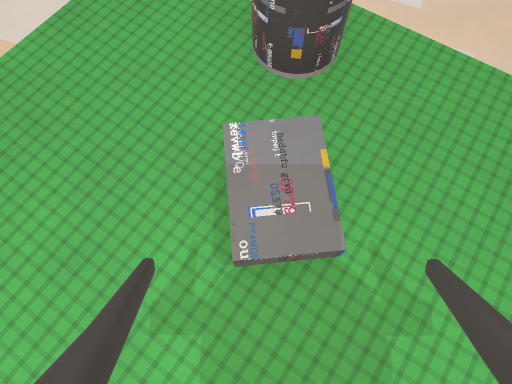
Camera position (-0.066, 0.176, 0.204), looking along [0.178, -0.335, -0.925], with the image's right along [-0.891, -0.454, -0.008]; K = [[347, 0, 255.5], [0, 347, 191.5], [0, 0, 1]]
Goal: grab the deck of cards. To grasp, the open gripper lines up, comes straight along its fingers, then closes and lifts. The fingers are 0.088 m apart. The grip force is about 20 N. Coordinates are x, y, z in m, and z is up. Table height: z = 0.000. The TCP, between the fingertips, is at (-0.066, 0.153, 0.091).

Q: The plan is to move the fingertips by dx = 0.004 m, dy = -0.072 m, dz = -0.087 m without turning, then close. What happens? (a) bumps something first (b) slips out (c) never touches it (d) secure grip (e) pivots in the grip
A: a

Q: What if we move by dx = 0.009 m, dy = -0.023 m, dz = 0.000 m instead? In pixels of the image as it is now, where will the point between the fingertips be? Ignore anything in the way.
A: (294, 194)

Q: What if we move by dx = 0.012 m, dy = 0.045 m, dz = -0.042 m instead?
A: (206, 372)

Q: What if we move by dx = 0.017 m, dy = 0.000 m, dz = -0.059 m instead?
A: (247, 271)

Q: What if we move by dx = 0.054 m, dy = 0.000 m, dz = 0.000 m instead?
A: (149, 195)
